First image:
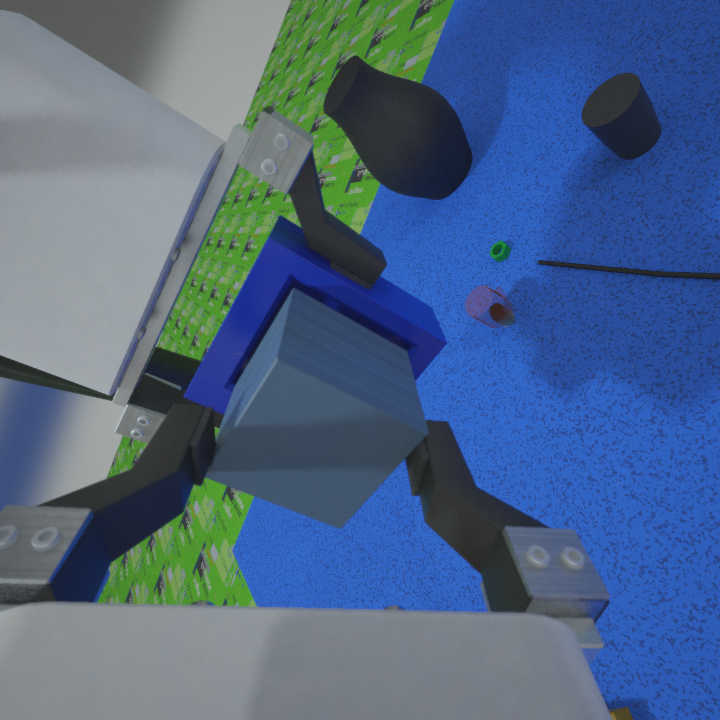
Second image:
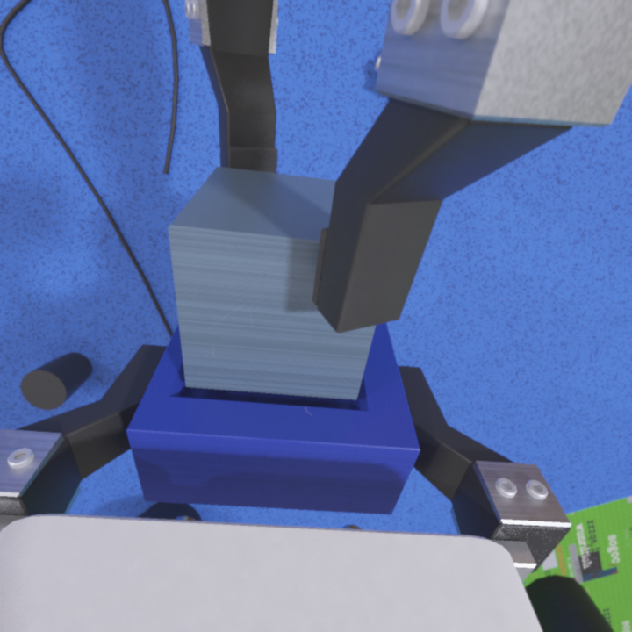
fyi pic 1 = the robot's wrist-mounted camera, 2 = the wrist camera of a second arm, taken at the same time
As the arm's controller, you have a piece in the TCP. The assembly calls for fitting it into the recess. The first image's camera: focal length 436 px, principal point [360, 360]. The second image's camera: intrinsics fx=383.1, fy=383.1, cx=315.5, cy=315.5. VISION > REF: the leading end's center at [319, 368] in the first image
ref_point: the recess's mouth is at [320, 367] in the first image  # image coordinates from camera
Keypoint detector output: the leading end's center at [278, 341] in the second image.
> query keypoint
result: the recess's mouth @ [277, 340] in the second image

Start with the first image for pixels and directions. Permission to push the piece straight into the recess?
Yes. It's lined up and straight, so push it straight in.

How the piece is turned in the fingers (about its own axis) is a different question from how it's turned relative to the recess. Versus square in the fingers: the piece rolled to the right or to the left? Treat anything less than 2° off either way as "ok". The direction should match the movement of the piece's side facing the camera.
right
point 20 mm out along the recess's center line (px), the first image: [318, 398]
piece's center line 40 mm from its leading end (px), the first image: [314, 436]
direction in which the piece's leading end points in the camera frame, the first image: [-0.04, -0.52, 0.86]
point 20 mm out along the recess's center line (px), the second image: [281, 291]
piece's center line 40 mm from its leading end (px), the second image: [287, 231]
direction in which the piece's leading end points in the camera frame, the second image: [-0.11, 0.81, 0.57]
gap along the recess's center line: 0.2 mm
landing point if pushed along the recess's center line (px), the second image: [278, 341]
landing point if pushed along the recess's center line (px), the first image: [319, 368]
